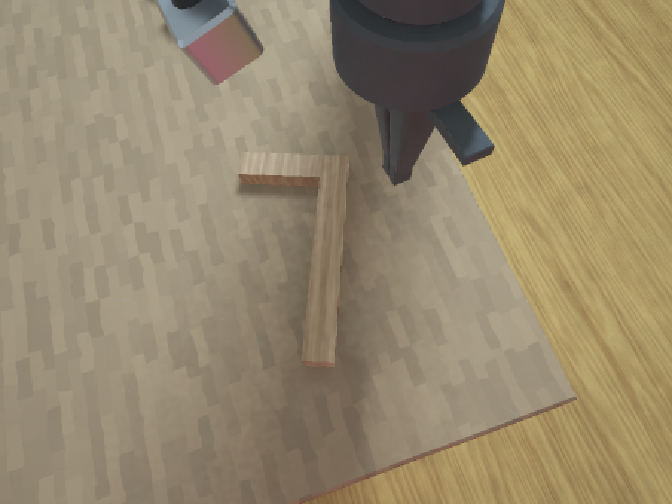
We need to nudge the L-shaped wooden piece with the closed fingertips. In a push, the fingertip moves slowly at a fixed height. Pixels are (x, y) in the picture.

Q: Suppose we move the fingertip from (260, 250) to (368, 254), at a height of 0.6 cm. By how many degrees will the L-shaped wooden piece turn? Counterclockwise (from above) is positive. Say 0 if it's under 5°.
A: 30
